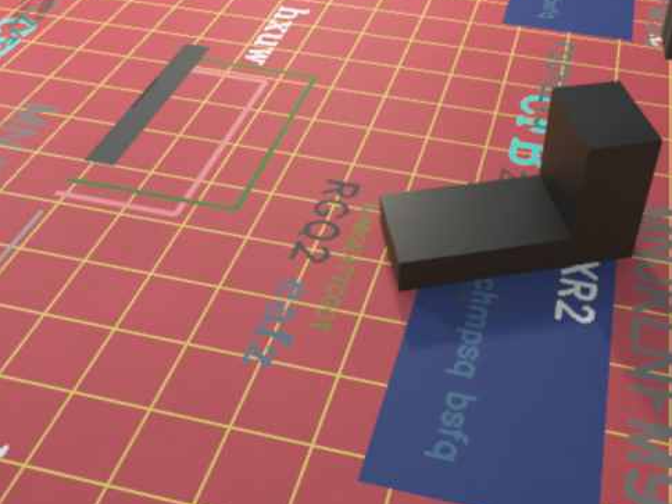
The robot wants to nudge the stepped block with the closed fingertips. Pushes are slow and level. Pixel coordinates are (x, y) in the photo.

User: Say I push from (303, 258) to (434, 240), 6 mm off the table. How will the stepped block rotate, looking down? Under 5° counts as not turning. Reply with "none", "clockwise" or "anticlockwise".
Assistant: none
